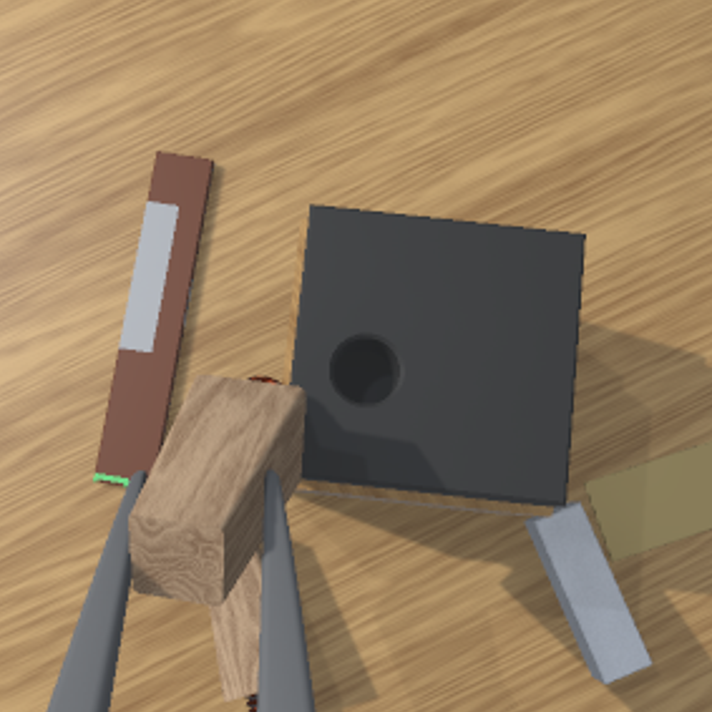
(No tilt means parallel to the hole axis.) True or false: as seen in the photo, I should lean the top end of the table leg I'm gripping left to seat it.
False

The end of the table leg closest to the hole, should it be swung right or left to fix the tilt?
It should be swung left.

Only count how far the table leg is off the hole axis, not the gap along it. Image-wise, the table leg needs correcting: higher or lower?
Higher

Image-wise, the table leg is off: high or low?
Low

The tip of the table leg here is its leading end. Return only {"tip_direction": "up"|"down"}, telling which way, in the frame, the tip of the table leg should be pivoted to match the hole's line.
{"tip_direction": "down"}

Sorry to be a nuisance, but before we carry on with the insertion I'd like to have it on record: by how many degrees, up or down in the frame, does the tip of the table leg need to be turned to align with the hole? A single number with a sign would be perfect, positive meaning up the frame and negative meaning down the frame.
-32°

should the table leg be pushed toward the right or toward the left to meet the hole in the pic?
toward the right

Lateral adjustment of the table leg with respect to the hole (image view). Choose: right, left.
Right

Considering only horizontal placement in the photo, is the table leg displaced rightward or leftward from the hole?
It's displaced leftward.
